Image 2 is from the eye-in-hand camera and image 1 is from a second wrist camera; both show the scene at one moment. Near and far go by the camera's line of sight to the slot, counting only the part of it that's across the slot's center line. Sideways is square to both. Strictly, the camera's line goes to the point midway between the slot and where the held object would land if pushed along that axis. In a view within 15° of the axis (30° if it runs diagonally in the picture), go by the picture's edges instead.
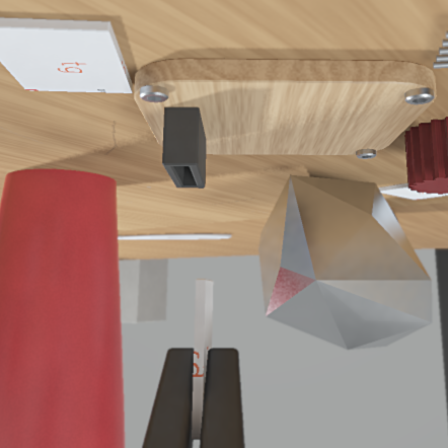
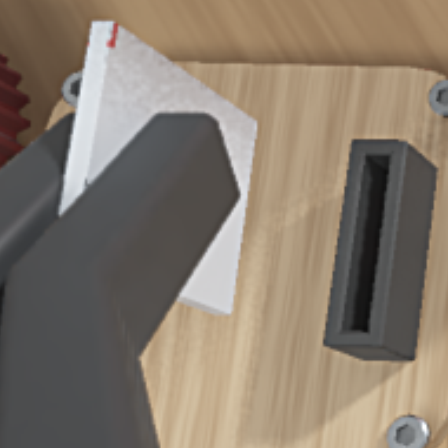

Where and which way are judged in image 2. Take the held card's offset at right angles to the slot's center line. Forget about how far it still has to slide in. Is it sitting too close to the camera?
No
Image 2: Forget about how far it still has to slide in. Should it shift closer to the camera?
Yes
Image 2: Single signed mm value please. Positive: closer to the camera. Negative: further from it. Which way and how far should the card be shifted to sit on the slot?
3.6
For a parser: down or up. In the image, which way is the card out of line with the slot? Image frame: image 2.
down
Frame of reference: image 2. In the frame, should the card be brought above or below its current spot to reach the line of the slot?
Above
